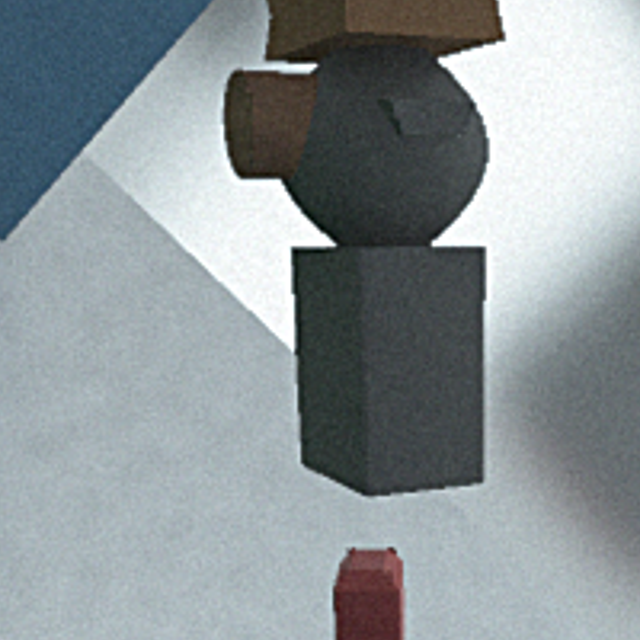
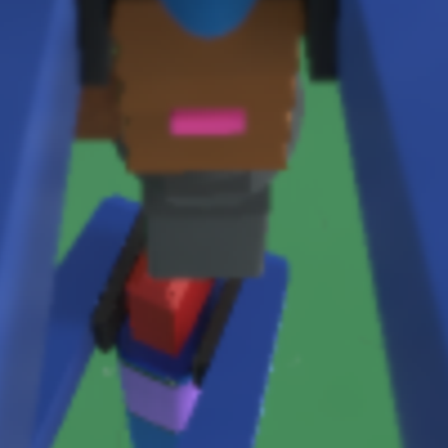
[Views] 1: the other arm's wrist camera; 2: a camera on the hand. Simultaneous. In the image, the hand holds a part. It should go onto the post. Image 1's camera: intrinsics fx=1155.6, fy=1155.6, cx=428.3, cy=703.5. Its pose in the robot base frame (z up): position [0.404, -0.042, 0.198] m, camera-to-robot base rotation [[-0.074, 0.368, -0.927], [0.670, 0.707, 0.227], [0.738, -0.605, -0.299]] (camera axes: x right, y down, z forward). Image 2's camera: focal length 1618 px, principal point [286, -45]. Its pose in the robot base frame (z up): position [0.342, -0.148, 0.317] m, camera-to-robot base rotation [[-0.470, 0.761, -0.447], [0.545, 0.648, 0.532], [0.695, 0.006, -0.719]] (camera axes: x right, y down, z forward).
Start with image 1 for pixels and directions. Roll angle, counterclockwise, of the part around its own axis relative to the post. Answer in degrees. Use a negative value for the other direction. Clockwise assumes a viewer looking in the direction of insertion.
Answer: 26.2
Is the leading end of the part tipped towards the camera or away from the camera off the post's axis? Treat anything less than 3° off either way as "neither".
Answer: neither
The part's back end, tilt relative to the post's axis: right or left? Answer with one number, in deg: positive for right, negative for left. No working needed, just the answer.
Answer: 0.4
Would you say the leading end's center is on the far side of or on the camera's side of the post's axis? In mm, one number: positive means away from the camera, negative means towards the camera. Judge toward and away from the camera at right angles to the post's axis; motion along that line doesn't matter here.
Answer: 4.7
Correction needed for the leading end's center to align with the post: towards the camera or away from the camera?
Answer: towards
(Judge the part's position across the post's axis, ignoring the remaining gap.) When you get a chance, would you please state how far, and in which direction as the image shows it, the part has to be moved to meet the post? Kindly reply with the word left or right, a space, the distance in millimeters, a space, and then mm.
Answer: left 2.4 mm
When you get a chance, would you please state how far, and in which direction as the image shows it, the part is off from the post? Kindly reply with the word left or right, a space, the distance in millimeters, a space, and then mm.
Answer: right 2.4 mm
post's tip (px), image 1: [368, 558]
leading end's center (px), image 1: [389, 474]
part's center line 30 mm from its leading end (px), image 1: [381, 155]
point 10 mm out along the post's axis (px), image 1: [364, 460]
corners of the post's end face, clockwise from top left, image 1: [346, 546], [395, 545], [392, 571], [339, 572]
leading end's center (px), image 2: [204, 202]
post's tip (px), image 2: [170, 252]
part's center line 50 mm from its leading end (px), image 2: [205, 17]
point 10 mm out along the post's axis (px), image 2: [169, 223]
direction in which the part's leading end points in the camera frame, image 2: [-0.05, 0.47, 0.88]
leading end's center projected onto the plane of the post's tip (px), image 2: [204, 224]
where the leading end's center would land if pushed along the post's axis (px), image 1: [391, 546]
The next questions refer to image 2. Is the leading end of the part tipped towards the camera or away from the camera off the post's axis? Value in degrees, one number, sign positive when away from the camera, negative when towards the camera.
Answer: 1.1
